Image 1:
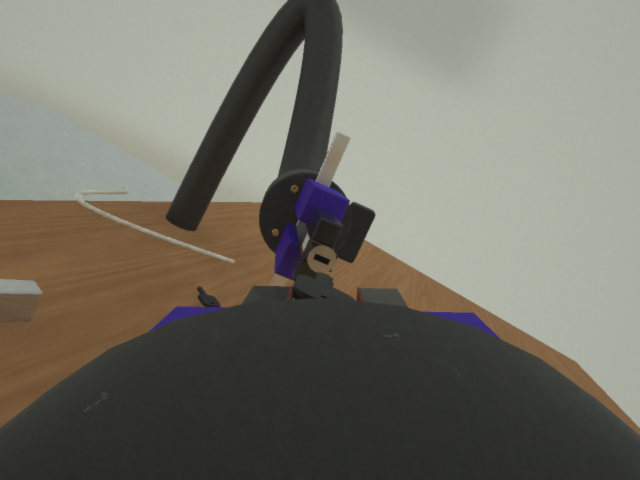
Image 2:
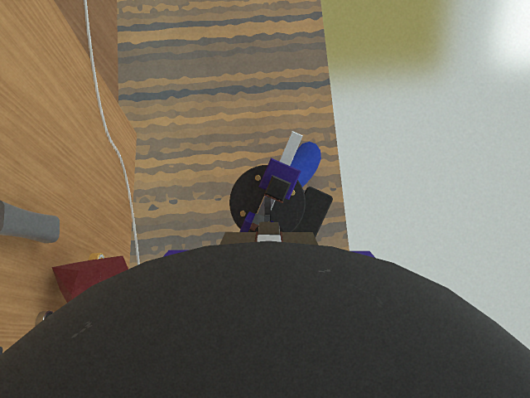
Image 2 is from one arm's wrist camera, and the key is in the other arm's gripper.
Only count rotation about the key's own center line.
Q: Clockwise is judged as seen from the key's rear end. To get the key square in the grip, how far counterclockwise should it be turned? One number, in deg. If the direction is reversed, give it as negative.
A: 23.4
